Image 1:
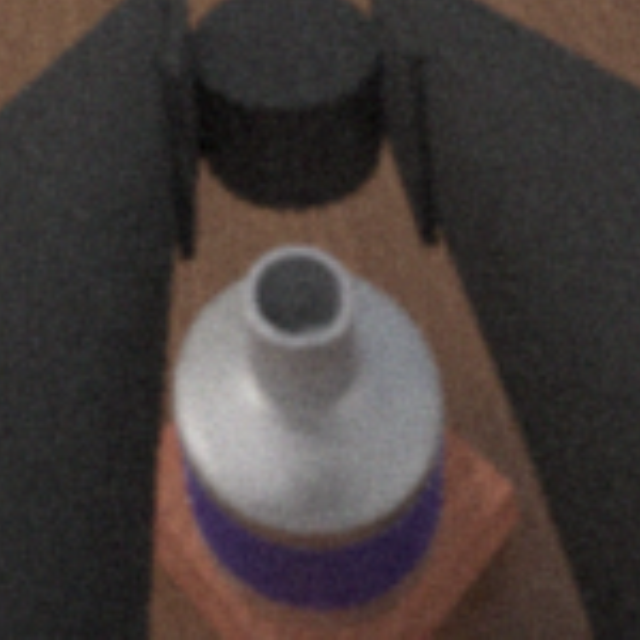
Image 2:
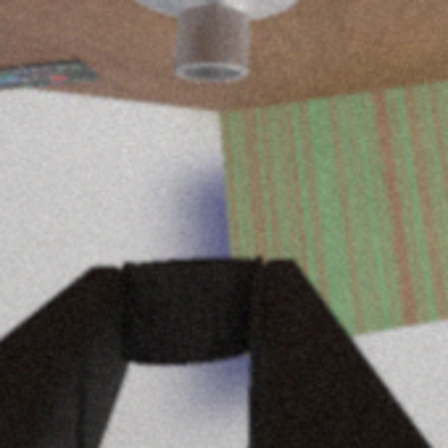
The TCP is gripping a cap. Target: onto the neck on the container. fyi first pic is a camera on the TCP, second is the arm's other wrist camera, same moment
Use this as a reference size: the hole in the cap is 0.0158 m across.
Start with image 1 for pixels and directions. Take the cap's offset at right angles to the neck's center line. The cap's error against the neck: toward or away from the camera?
Toward

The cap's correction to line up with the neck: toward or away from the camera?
Away

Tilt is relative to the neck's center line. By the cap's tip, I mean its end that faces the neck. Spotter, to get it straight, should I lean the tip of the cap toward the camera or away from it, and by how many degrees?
Away from the camera, 3°

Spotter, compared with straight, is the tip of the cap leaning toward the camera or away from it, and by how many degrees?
Toward the camera, 3°

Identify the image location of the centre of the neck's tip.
(298, 293)

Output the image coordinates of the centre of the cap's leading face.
(290, 138)

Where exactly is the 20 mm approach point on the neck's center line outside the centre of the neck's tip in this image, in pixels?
(288, 175)

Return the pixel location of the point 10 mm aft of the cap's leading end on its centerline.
(285, 63)

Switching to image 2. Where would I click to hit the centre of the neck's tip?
(210, 73)

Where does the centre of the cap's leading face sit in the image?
(193, 261)

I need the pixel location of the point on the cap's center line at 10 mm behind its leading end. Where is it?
(189, 331)

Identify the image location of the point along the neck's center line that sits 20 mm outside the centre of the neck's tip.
(204, 183)

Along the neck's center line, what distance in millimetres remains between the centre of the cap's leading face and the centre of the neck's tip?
33 mm

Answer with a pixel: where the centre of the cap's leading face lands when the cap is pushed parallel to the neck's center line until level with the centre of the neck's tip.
(206, 64)

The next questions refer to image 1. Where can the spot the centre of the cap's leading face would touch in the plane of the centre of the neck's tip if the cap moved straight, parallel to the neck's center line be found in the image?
(307, 345)

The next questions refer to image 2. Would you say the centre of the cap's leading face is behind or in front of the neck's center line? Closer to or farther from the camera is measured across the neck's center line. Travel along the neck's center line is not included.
In front

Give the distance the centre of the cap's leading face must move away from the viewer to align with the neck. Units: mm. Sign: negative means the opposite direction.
+7
